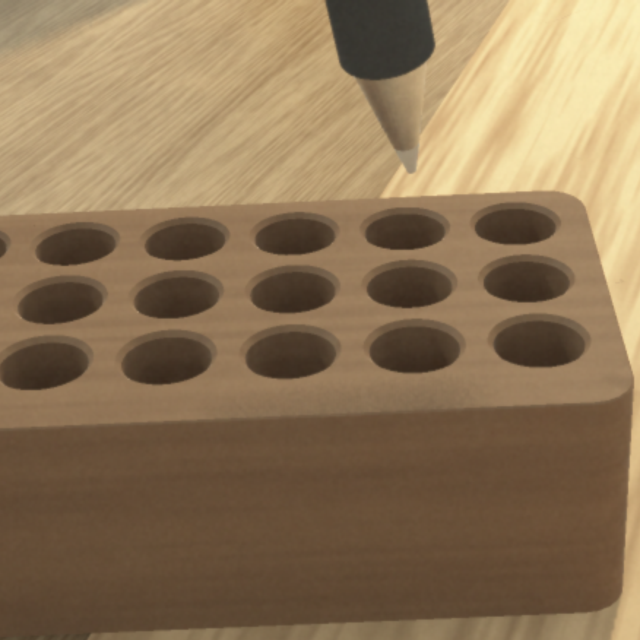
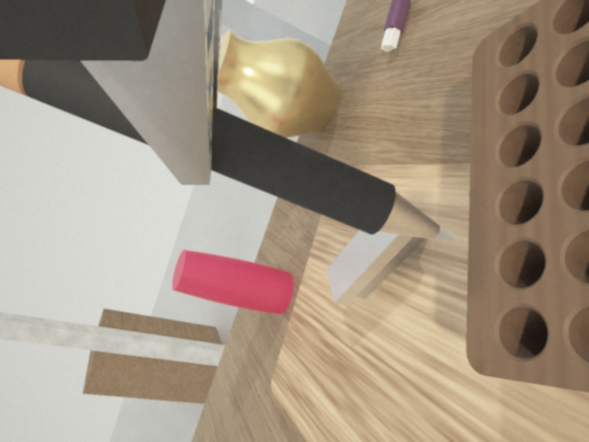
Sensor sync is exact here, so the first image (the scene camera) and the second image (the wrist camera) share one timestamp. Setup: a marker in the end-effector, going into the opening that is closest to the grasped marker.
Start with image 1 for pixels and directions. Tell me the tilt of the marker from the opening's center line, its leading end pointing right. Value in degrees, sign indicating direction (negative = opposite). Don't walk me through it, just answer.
8.1
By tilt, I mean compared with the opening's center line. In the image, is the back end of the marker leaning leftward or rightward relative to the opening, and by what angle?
Leftward, 8.1°
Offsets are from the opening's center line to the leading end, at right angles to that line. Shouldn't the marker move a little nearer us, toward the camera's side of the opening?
Yes
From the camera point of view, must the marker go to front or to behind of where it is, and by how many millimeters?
To front, 2.0 mm
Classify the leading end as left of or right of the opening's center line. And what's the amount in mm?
Right, 0.4 mm
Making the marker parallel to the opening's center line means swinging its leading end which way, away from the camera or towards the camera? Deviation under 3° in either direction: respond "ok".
Towards
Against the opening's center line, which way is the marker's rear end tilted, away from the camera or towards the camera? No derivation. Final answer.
Towards
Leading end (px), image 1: (411, 170)
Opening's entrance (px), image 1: (414, 345)
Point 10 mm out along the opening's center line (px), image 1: (413, 298)
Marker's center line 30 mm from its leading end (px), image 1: (381, 23)
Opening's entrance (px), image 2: (519, 263)
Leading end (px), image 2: (452, 238)
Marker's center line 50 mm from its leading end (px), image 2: (301, 176)
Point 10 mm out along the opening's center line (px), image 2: (499, 256)
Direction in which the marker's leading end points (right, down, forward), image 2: [0.91, 0.36, 0.19]
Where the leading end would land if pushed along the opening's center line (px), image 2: (524, 264)
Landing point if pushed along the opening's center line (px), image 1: (416, 339)
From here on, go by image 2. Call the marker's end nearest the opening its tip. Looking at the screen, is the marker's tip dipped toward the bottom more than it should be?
Yes
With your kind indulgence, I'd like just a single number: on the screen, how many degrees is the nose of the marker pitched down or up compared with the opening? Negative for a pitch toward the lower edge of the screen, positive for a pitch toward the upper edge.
-3.2°
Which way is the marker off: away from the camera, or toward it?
toward
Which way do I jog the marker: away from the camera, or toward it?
away
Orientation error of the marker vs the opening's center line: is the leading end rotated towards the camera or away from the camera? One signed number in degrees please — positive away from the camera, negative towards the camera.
-13.6
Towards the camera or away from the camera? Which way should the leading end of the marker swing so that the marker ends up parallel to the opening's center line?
Away
